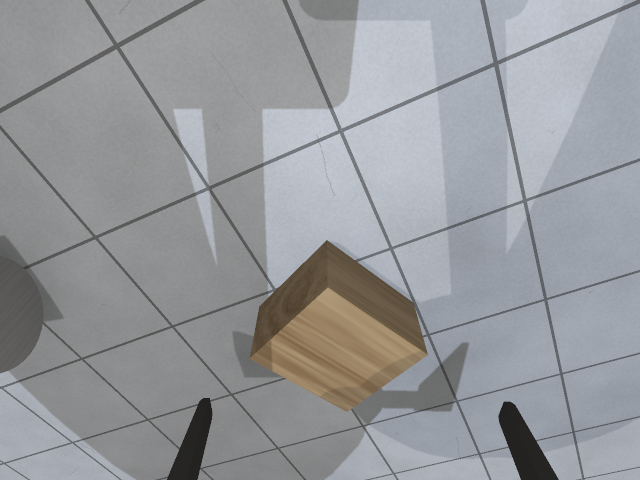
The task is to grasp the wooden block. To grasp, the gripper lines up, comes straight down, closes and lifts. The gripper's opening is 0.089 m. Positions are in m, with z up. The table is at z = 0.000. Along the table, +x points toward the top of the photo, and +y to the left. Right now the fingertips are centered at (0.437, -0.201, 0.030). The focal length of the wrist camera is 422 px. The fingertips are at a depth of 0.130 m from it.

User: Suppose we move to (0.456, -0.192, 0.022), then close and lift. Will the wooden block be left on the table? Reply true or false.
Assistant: true

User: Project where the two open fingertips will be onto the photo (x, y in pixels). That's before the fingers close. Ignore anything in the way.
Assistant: (177, 343) and (476, 347)

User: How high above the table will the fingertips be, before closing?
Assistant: 0.022 m
